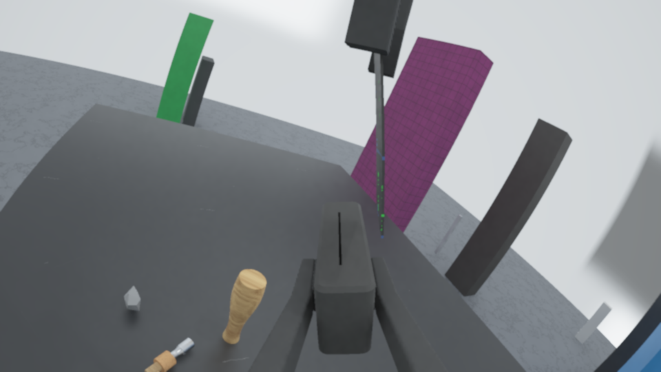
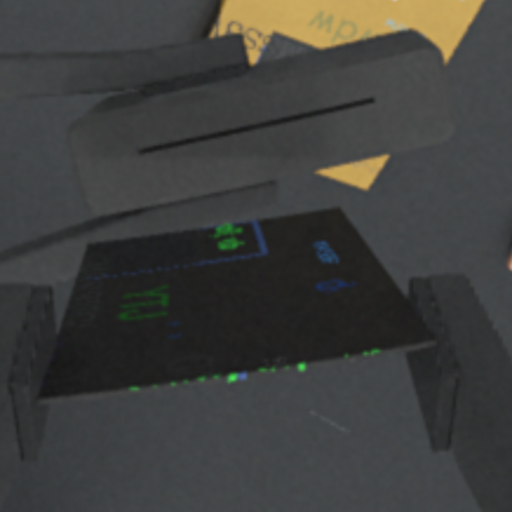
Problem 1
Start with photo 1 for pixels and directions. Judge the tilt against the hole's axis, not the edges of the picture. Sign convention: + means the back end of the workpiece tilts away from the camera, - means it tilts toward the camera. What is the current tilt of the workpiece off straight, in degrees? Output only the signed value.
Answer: +8
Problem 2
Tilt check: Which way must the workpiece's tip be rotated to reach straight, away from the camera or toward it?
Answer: The tip must be rotated 8° away from the camera.
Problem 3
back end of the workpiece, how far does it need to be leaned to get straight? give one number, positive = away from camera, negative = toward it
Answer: -8°
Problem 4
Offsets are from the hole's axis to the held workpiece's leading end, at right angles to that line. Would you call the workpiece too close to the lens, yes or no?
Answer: Yes
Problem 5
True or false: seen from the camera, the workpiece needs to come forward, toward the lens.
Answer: False
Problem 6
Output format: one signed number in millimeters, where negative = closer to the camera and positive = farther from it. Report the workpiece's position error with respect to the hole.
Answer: -10.6
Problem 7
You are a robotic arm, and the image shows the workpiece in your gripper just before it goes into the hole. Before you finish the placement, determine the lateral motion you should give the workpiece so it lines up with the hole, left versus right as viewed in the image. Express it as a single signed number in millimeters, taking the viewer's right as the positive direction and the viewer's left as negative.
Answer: -18.0 mm
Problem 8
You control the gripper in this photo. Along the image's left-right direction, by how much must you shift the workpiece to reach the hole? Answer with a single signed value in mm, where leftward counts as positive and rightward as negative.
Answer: +18.0 mm
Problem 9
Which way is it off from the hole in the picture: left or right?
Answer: Right
